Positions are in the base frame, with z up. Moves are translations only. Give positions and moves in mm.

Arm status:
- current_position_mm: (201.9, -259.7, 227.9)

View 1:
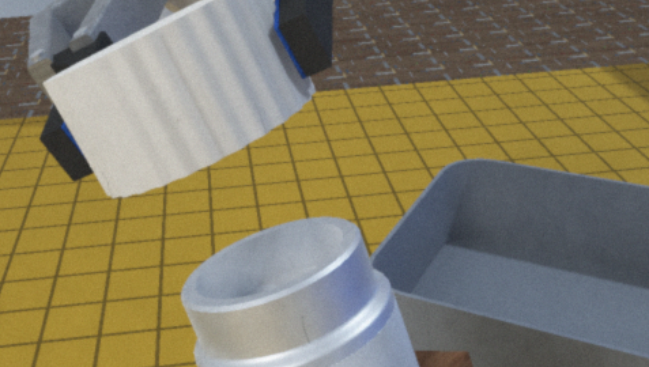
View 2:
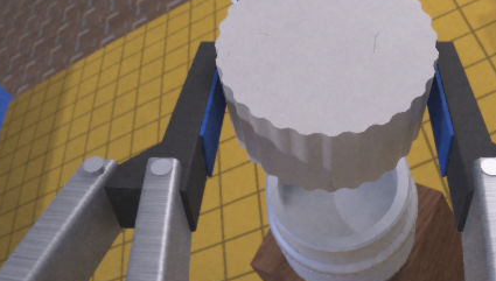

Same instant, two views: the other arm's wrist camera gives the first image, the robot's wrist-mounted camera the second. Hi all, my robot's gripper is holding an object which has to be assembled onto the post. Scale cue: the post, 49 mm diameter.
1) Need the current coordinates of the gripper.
(201.9, -259.7, 227.9)

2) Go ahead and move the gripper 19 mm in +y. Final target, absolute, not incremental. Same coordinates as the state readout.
(201.9, -240.7, 227.9)
